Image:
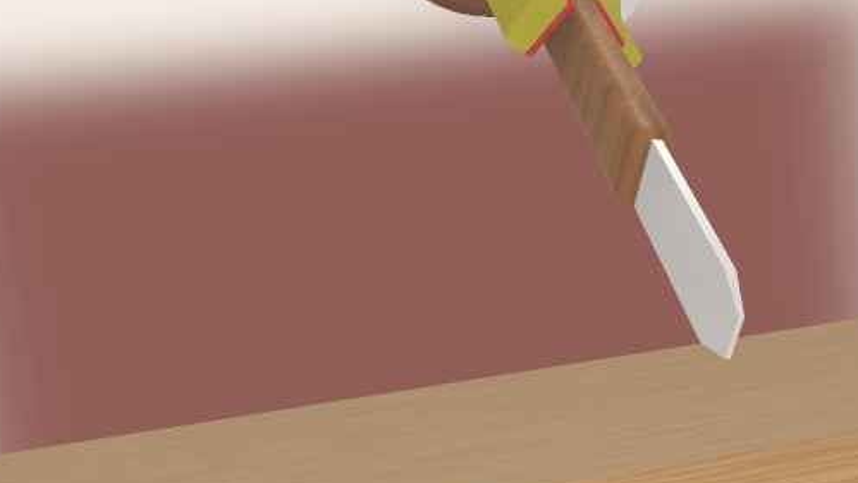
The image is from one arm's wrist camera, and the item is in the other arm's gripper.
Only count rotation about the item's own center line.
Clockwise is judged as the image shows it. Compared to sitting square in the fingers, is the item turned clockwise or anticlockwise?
Anticlockwise
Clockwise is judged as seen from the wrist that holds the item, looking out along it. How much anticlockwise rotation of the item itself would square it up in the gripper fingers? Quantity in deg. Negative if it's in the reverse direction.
29
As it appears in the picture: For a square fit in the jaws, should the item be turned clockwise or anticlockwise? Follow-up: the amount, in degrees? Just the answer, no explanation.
Clockwise, 29°
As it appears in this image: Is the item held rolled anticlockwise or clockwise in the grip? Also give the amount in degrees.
Anticlockwise, 29°
